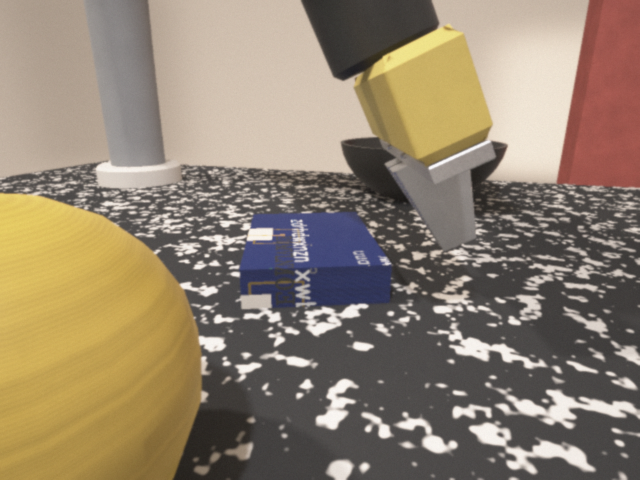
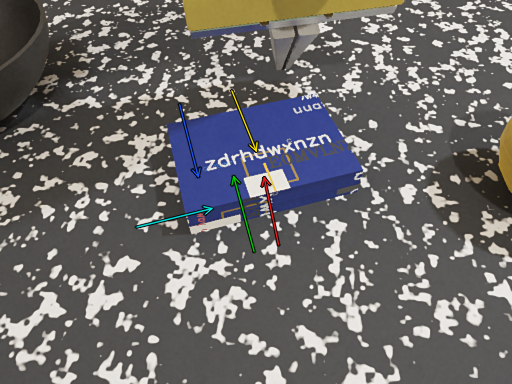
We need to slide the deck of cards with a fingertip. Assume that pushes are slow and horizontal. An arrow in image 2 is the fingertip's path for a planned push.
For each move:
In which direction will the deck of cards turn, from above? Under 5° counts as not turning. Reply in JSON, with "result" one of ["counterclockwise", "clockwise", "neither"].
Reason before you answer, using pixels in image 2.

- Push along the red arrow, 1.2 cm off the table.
Center of mass: (259, 157)
Path: (278, 244) to (264, 177)
The line of the push goes through the center of mass.
That leaves almost no lever to turn it.
Answer: {"result": "neither"}
